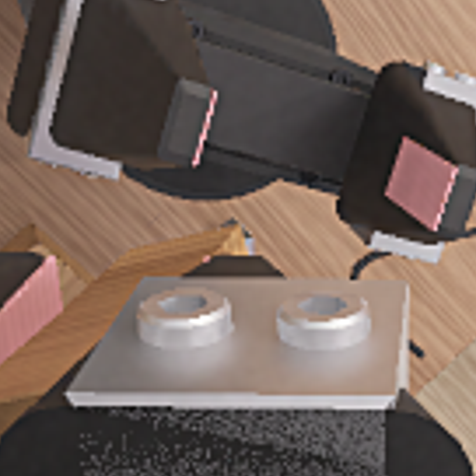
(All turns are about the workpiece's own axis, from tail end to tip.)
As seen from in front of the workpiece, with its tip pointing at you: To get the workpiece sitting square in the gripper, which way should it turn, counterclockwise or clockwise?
Counterclockwise
